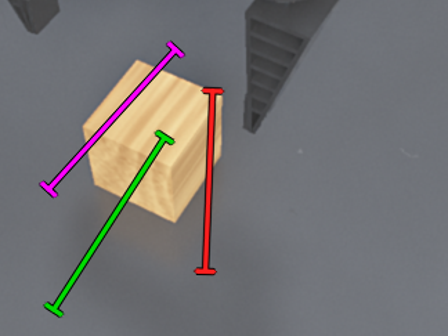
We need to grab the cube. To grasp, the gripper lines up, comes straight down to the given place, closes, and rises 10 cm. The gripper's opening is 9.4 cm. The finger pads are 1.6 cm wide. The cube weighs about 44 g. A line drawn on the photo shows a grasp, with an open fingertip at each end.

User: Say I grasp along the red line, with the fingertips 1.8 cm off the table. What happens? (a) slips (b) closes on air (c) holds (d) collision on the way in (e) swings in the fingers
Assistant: a
